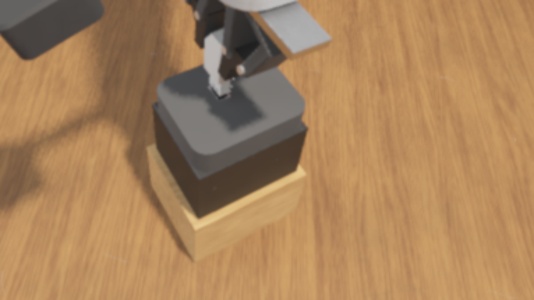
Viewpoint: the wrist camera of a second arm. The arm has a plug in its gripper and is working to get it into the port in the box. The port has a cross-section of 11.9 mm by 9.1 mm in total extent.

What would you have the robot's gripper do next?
Roll the plug 2 deg clockwise, as seen from its upper end. Then guide it straight in.

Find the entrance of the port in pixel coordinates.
(219, 91)

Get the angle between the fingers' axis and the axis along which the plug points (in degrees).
7 deg

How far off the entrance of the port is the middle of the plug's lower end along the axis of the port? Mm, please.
3.6 mm

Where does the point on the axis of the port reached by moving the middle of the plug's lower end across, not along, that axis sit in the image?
(219, 87)

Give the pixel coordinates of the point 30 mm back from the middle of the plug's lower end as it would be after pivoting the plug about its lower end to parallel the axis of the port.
(221, 53)

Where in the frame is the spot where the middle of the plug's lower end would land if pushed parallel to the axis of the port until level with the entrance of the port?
(219, 91)
